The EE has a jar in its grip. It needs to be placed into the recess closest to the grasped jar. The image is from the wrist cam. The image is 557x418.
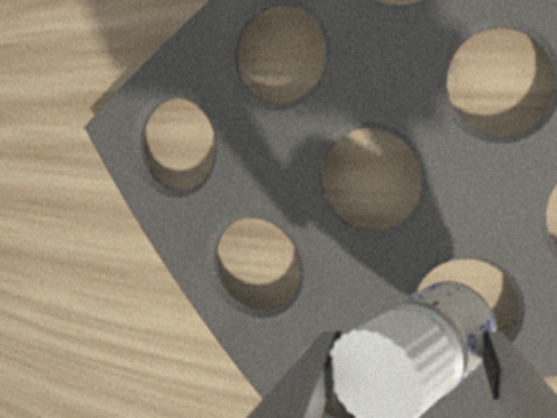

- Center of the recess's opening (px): (465, 310)
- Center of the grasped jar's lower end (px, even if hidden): (456, 322)
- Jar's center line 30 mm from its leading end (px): (381, 376)
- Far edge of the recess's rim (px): (455, 356)
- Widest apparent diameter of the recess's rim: 105 px
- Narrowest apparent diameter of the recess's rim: 95 px
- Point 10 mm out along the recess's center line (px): (462, 326)
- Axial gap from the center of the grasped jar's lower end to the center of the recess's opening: 14.1 mm
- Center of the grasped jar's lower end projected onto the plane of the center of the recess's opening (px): (461, 300)
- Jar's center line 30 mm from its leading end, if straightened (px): (440, 387)
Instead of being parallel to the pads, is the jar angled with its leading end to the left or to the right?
Right
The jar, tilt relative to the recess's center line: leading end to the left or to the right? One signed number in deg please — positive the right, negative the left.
+20
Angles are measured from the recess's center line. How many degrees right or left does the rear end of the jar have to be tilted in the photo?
20° right.
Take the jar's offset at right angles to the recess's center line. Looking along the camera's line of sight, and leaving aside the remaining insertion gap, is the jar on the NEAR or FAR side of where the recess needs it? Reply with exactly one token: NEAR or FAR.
NEAR
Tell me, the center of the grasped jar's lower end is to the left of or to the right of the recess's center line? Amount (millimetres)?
Left, 1.4 mm
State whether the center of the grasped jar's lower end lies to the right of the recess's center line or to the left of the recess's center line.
Left
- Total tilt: 21°
